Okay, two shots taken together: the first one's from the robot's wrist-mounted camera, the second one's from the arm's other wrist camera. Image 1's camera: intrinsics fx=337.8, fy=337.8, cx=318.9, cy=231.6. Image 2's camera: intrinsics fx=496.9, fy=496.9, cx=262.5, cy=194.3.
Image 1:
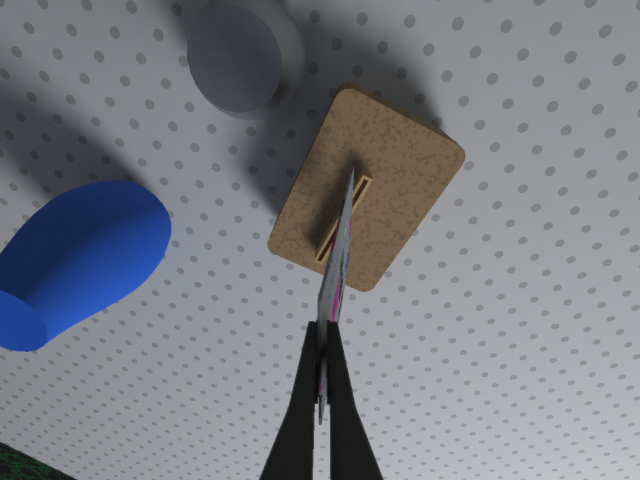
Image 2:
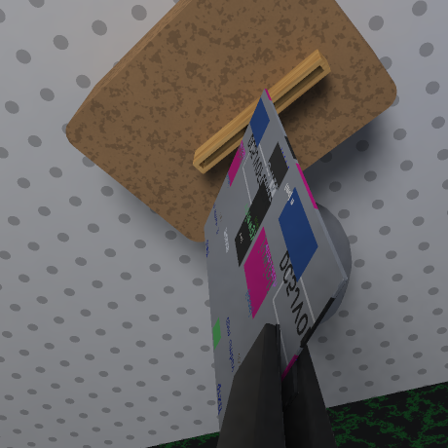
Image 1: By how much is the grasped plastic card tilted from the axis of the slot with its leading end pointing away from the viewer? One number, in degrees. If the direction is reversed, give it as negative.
-4

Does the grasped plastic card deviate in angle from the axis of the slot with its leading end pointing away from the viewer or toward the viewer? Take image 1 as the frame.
Toward

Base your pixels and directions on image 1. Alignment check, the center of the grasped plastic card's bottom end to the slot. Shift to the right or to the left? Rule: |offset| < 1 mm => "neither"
Left

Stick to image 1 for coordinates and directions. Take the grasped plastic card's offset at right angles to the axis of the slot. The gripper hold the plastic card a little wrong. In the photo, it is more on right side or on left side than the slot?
Right side

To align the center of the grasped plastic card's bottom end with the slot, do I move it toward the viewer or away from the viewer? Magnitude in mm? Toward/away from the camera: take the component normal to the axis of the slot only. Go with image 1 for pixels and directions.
10.7 mm away

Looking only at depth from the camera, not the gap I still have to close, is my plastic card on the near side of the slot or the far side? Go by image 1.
It's on the near side.

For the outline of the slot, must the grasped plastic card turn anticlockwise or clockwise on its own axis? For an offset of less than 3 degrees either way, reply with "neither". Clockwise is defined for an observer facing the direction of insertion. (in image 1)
Clockwise

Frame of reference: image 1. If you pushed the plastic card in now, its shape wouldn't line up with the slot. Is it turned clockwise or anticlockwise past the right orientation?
It's turned anticlockwise past it.

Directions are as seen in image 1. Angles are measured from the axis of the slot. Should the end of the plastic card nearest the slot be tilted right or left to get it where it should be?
left

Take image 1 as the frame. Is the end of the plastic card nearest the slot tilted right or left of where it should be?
right

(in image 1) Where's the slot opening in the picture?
(341, 223)

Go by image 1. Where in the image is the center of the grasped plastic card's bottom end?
(350, 217)

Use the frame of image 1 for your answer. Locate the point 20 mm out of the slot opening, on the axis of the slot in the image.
(340, 242)

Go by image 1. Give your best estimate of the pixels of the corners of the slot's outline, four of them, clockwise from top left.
(364, 178), (368, 181), (320, 261), (317, 260)

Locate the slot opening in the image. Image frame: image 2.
(258, 120)

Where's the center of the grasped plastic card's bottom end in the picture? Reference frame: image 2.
(233, 162)

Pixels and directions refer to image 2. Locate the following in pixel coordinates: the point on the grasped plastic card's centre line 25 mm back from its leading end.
(241, 204)

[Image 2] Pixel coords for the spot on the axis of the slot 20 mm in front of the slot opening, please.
(258, 147)

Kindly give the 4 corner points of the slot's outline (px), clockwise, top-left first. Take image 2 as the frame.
(198, 164), (319, 65), (324, 70), (203, 168)

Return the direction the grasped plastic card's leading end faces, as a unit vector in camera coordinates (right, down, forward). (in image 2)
[-0.14, -0.53, 0.84]

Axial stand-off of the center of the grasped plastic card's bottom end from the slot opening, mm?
15.0 mm

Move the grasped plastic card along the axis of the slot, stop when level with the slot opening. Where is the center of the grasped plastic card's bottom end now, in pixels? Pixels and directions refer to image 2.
(234, 141)

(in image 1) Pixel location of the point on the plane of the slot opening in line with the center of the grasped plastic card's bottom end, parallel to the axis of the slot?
(350, 205)

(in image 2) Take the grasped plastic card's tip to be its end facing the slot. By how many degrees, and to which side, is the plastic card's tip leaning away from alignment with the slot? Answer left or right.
7 degrees, left
